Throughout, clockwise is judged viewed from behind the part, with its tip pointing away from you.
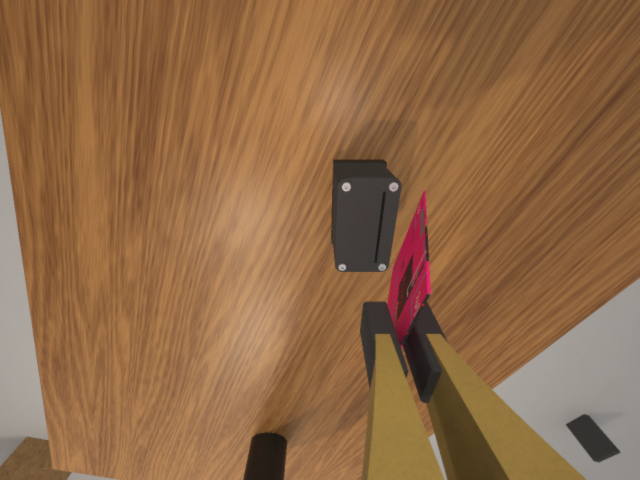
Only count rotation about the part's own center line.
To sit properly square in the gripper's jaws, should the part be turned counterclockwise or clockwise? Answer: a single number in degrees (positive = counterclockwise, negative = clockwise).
9.1

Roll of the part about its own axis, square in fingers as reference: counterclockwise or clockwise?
clockwise
